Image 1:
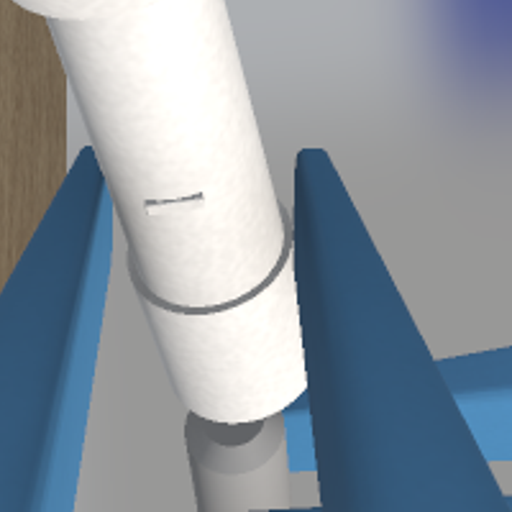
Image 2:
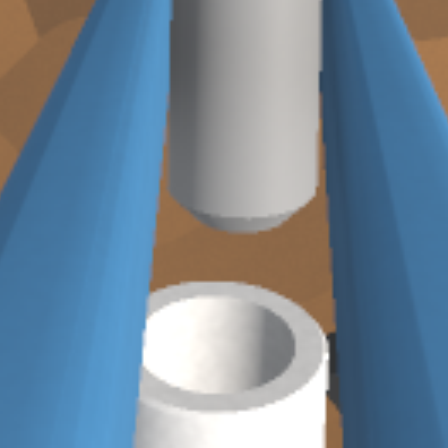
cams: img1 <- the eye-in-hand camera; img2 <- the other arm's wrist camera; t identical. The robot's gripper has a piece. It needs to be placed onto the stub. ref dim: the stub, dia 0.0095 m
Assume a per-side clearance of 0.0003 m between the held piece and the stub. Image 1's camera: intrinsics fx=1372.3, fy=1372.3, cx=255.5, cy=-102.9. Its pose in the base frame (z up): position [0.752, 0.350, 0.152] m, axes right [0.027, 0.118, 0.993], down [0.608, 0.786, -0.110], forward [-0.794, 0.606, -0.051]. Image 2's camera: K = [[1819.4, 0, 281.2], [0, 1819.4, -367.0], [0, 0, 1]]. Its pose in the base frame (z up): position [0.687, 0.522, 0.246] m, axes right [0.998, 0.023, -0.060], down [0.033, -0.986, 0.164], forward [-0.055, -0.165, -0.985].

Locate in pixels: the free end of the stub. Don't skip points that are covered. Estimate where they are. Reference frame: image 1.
(233, 417)
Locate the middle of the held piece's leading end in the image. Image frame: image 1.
(243, 353)
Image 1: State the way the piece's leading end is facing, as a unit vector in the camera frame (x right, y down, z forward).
[0.18, 0.79, 0.58]
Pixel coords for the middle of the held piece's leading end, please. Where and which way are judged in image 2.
(216, 343)
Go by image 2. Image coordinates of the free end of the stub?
(241, 212)
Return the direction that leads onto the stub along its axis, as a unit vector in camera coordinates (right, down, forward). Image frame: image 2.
[0.03, -0.99, -0.11]
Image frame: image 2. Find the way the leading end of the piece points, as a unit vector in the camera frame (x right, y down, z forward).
[0.04, -0.97, -0.23]
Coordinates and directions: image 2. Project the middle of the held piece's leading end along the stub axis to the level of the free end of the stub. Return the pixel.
(219, 221)
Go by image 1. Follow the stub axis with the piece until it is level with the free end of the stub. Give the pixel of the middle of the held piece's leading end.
(249, 403)
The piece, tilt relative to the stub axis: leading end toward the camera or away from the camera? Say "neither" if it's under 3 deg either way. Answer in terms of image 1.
neither
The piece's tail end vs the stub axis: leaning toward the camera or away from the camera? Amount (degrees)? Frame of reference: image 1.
away, 2.0 deg
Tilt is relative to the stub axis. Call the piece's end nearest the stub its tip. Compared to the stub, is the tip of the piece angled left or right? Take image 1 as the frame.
Right.
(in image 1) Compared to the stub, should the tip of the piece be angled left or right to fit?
Left.
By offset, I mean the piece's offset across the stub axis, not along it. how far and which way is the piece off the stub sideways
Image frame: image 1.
2 mm right
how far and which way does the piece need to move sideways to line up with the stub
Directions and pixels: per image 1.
2 mm left
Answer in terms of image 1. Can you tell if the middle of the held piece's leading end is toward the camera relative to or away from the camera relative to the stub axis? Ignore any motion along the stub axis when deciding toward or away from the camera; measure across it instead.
away
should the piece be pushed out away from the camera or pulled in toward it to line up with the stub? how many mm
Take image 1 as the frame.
pulled in toward the camera, 1 mm
